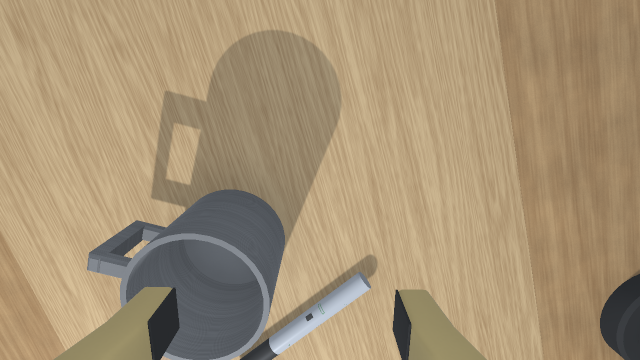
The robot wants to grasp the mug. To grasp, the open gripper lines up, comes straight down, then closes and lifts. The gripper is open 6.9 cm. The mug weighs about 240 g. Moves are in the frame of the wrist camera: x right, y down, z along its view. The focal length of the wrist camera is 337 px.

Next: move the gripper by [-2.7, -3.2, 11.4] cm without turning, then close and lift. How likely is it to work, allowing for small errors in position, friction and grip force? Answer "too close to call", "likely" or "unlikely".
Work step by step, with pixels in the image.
Open fingertips: [209, 192] and [314, 194]
Their height above the table: 4.7 cm
Way in: clear.
Between the pads: nothing. They close 0.4 cm to the side of it.
Answer: unlikely

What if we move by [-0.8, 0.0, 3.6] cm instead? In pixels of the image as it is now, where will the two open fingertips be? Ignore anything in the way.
[195, 275] and [357, 277]

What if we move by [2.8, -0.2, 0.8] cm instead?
[269, 292] and [470, 294]

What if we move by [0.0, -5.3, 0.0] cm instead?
[177, 140] and [393, 143]

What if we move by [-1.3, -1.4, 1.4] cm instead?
[157, 254] and [348, 257]
